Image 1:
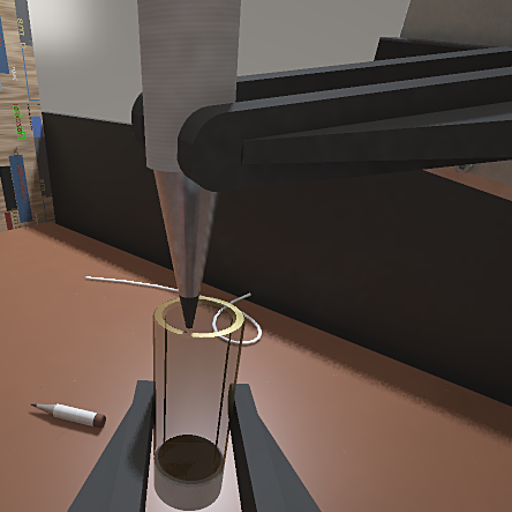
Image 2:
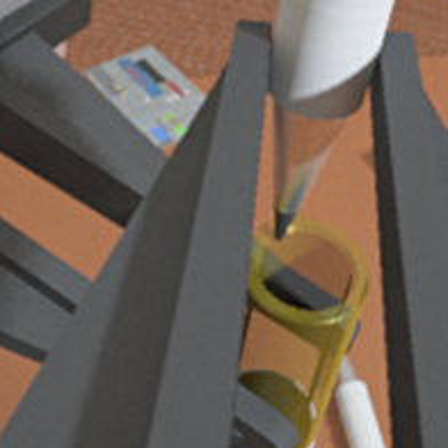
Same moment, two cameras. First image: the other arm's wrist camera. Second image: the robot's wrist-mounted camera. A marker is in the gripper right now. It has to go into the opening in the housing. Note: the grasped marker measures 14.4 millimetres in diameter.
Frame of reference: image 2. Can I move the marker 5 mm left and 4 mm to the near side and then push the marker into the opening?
No. That move goes the wrong way. Tilt the marker's tail end 3° to the near side, pivoting on its leading end. Shift the marker 5 mm right and 4 mm to the near side. Then guide it straight in.
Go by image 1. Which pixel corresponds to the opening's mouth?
(199, 314)
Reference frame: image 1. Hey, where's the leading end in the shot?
(189, 327)
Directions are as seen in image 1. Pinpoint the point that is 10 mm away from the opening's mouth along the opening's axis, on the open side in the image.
(202, 272)
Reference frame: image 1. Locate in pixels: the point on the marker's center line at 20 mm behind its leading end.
(189, 231)
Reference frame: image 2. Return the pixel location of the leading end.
(278, 237)
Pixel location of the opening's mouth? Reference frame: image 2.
(305, 266)
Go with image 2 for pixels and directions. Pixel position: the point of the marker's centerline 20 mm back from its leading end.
(301, 145)
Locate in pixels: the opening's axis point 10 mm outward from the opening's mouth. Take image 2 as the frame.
(316, 224)
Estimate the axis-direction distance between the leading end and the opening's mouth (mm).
0
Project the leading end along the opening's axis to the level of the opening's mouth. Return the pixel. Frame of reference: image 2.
(278, 238)
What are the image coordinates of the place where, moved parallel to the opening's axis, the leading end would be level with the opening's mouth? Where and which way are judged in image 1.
(189, 327)
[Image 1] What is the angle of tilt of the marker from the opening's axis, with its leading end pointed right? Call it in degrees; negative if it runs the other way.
+3
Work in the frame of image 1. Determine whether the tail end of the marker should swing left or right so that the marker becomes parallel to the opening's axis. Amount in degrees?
3° right
